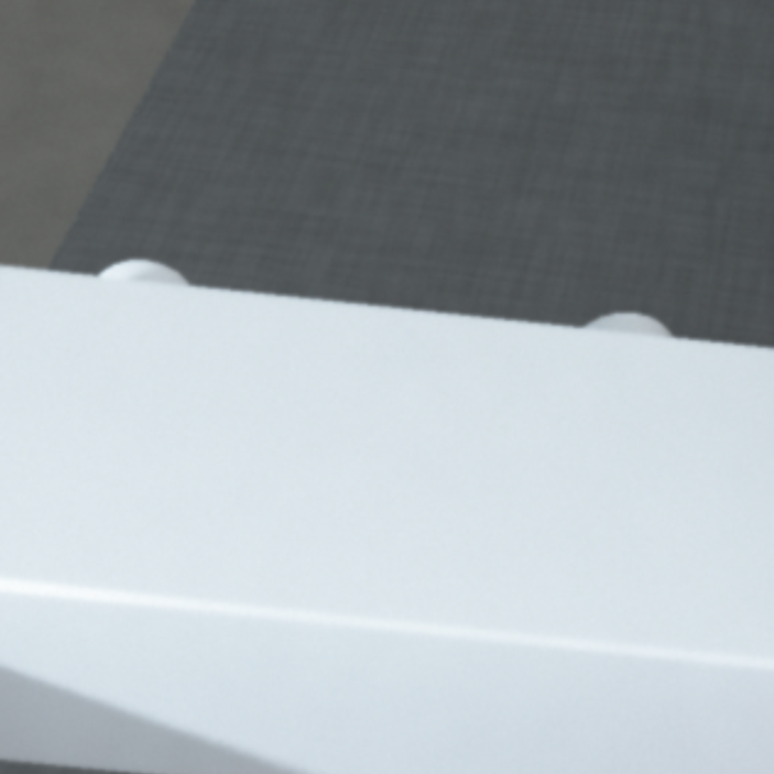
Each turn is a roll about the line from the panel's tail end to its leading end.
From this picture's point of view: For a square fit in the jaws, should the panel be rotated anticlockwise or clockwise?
Anticlockwise
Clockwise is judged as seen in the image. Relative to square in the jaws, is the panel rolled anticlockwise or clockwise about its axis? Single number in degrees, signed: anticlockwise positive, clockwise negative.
-5
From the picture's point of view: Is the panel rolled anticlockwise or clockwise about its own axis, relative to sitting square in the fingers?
Clockwise
